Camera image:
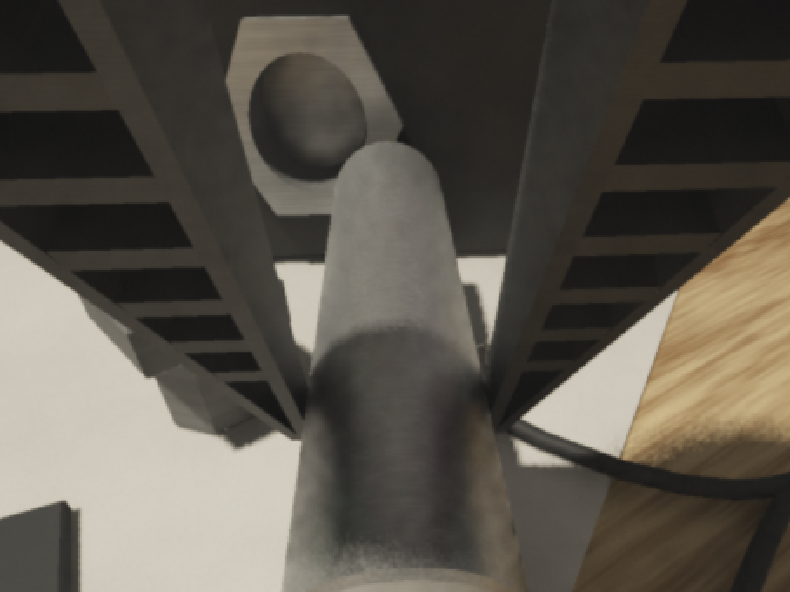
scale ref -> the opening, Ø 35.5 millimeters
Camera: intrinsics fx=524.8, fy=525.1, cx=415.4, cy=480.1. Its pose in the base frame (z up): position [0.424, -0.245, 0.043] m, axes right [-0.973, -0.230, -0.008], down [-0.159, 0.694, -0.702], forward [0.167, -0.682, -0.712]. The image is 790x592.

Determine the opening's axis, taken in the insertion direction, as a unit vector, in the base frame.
[0.28, -0.96, 0.00]

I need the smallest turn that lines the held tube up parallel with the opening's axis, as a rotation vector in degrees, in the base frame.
[3, 1, 0]

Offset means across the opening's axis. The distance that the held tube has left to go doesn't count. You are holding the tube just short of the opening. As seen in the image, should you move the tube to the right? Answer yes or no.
No

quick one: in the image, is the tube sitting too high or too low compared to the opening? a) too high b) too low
b

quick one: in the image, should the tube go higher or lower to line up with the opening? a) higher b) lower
a

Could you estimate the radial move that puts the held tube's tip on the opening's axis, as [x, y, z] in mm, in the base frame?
[22.4, 6.5, 14.0]

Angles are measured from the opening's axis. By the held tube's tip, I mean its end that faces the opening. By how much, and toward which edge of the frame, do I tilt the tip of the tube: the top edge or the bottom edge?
3° toward the bottom edge

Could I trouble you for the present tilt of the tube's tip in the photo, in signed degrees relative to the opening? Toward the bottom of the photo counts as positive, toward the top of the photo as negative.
-3°

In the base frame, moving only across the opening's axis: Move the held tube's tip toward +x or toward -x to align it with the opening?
+x
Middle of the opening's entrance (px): (308, 127)
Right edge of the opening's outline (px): (367, 126)
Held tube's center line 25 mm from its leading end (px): (390, 242)
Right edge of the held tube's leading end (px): (442, 202)
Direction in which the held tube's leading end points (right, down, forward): [-0.05, -0.75, 0.66]

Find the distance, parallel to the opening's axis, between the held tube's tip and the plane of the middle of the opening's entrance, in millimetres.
Hard to tell when looking along the axis: roughly 19 to 39 mm. A look from the side would settle it.
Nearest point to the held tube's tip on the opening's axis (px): (300, 149)
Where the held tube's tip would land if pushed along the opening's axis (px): (387, 177)
